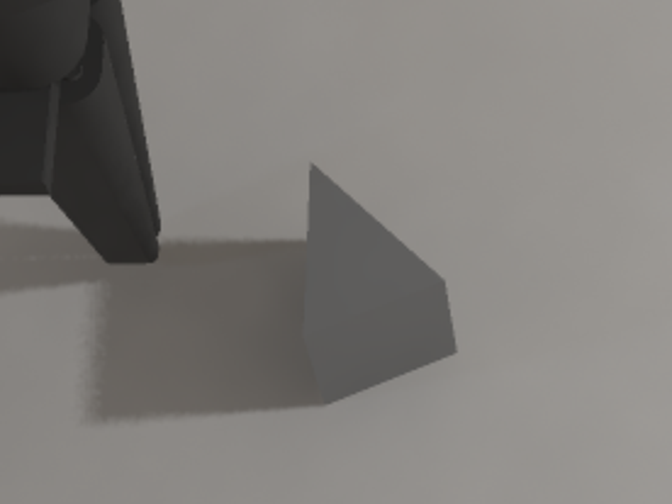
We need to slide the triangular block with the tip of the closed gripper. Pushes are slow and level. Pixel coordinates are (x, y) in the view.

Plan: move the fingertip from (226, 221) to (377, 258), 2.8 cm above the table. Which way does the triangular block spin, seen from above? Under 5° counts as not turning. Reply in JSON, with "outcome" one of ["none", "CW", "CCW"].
{"outcome": "CW"}

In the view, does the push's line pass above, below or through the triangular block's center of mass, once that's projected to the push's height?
Above it

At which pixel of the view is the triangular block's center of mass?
(362, 296)

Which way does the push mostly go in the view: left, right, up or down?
right
